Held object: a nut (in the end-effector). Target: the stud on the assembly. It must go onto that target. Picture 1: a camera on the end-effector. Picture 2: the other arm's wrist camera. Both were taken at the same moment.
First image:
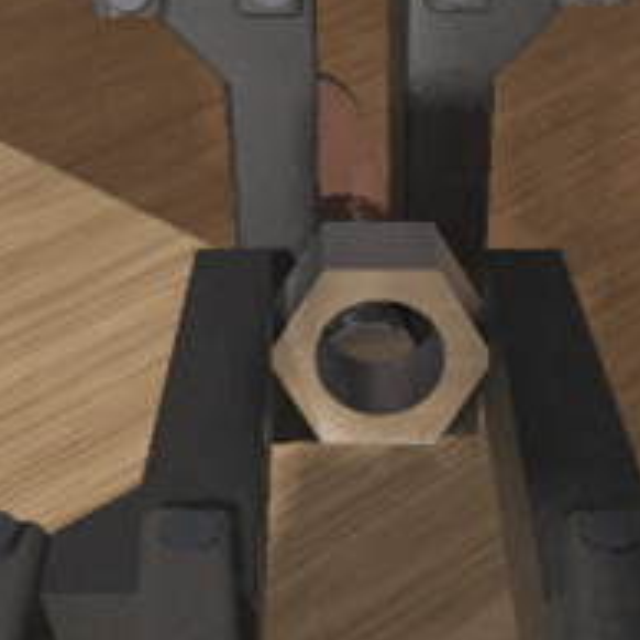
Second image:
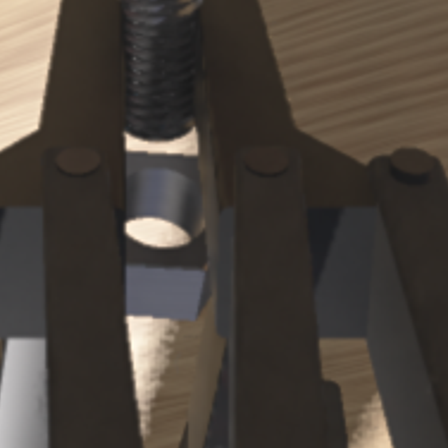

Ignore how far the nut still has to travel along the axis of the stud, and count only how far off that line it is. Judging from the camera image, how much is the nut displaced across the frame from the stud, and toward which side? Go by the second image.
0.6 mm toward the right

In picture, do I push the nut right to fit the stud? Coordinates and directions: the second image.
No

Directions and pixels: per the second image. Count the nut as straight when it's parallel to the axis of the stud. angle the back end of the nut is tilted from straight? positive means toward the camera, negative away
-6°

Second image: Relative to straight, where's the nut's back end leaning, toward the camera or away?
It's leaning away from the camera.

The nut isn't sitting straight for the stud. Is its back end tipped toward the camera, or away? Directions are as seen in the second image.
Away

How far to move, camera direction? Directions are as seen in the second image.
10.5 mm away from the camera.

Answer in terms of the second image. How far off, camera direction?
10.5 mm too close to the camera.

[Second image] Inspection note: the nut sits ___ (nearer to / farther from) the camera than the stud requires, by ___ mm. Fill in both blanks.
Nearer to, 10.5 mm

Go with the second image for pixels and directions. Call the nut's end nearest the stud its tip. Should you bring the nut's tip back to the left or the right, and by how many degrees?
The left, 6°

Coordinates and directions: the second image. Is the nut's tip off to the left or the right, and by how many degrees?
The right, 6°
